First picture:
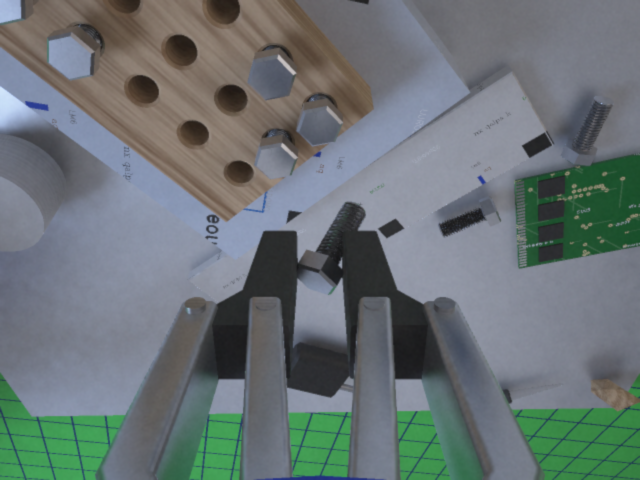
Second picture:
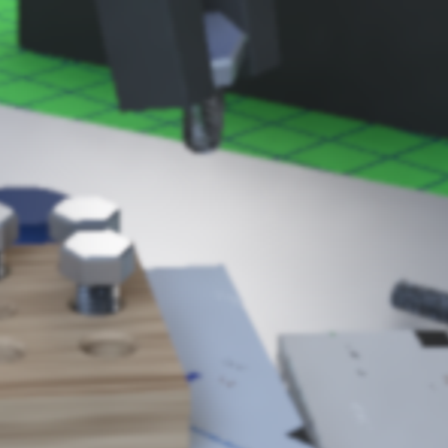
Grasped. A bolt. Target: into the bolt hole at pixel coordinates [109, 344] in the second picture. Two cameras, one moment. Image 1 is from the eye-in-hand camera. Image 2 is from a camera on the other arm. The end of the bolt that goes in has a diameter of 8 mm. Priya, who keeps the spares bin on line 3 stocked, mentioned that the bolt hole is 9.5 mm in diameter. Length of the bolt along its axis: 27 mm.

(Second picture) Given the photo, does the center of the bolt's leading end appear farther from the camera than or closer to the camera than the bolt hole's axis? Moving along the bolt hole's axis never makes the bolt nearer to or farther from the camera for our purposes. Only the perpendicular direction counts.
farther

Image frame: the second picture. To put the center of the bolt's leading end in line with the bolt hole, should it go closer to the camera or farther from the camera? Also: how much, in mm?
35 mm closer

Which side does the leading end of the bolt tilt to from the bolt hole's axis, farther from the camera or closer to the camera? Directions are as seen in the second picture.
farther

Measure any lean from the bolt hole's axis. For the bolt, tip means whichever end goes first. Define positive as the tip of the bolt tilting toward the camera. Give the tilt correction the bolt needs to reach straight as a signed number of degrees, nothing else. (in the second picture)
32
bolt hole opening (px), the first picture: (239, 173)
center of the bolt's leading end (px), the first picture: (354, 209)
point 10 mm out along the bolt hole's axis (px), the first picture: (236, 190)
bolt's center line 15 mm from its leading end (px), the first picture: (333, 247)
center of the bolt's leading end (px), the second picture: (202, 139)
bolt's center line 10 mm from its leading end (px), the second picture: (203, 104)
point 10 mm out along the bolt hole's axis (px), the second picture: (110, 294)
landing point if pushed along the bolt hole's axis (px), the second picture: (197, 271)
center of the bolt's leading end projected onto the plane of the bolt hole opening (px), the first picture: (350, 161)

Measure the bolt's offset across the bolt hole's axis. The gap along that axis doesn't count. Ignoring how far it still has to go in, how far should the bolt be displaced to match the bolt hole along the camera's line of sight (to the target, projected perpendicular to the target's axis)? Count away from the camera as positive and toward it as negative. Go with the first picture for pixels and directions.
+8 mm
